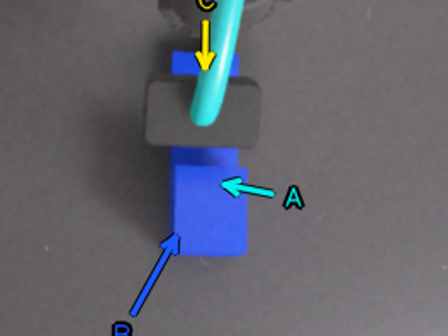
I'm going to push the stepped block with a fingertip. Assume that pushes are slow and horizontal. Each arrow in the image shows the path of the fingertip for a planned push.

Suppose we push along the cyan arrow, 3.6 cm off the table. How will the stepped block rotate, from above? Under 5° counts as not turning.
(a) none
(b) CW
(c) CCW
a
